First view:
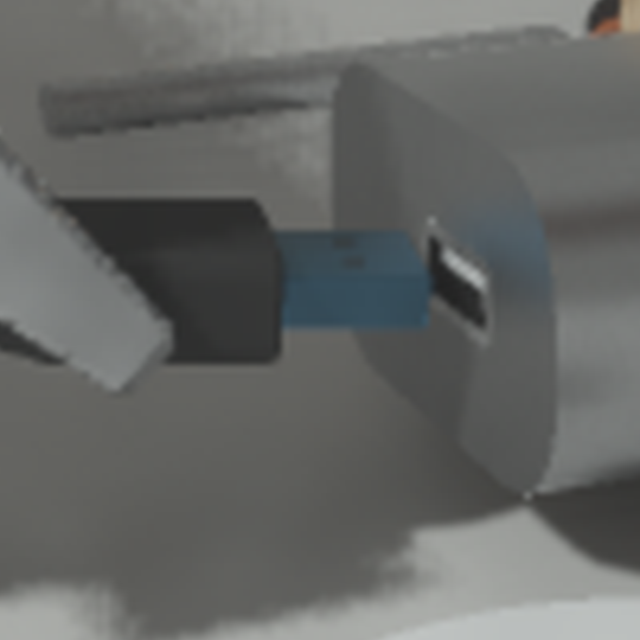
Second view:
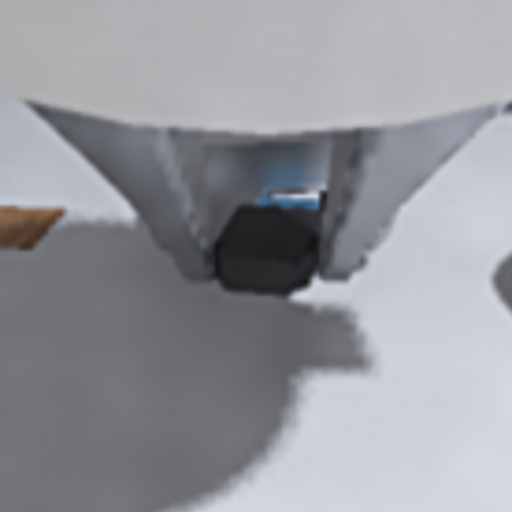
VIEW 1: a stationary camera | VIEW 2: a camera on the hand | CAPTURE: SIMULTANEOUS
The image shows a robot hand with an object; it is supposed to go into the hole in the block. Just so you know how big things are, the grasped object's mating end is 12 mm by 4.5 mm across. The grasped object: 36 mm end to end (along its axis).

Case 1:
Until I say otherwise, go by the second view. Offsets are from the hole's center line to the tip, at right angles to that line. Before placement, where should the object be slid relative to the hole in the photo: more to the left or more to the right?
It should be slid more to the right.

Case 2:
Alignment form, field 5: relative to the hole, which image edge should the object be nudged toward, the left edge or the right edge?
Right edge

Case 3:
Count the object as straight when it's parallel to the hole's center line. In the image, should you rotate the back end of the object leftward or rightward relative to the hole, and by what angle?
Rightward, 10°

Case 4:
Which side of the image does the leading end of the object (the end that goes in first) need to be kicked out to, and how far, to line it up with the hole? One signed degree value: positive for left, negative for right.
10°

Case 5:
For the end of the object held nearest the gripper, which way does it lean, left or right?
left

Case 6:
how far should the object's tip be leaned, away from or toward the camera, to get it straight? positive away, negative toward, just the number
-5°

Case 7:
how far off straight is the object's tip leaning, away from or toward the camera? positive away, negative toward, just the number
+5°

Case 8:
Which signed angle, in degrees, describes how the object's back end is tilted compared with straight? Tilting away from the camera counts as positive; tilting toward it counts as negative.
-5°
